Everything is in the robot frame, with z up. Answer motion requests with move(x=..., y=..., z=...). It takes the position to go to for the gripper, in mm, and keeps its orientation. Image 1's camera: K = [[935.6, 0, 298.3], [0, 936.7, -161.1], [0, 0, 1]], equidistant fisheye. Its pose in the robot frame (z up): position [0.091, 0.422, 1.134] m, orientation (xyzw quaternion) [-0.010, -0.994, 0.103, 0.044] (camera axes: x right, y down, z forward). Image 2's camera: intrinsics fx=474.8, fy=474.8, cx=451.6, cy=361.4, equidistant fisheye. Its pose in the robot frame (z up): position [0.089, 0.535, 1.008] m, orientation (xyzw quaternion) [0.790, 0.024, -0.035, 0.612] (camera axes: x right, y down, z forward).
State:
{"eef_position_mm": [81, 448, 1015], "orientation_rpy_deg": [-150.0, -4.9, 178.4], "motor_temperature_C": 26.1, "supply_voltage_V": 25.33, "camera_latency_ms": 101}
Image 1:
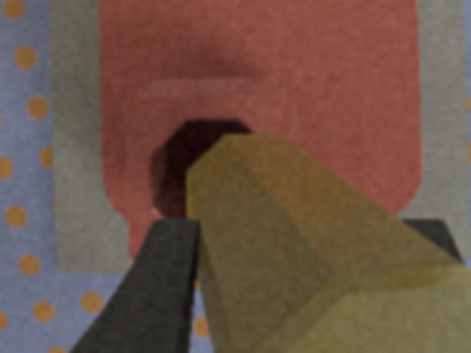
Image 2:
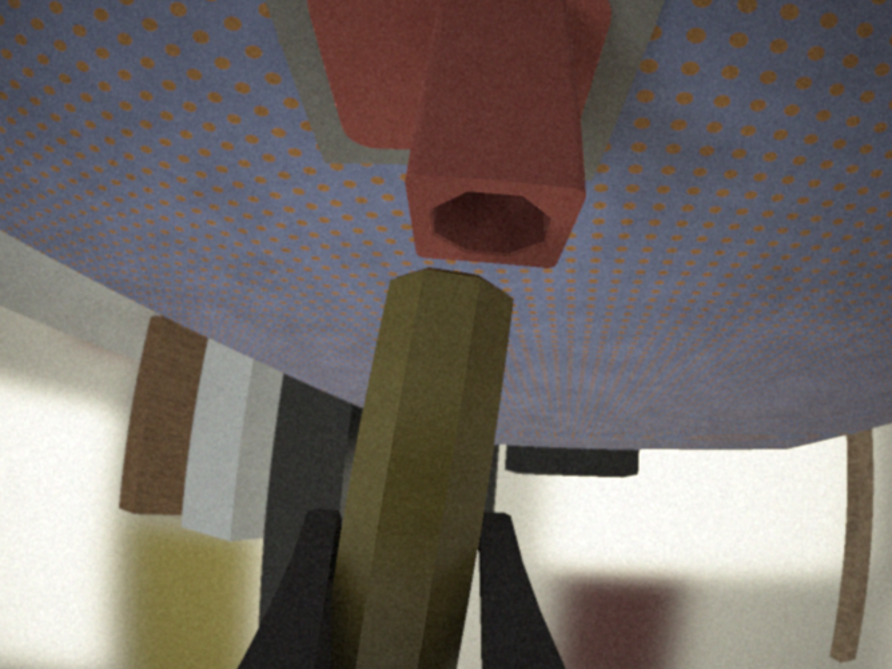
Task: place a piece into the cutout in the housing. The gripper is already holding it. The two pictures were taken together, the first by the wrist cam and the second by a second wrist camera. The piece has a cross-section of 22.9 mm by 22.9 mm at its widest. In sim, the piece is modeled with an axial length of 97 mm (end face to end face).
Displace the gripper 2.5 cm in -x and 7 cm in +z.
move(x=56, y=448, z=1085)

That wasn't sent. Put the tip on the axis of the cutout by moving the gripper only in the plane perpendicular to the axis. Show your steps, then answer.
Now at [81, 448, 1015]
Move by [7, -1, 0]
x: 81 + 7 = 88
y: 448 - 1 = 447
z: 1015 + 0 = 1015
Answer: move(x=88, y=447, z=1015)

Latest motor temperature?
26.1 C
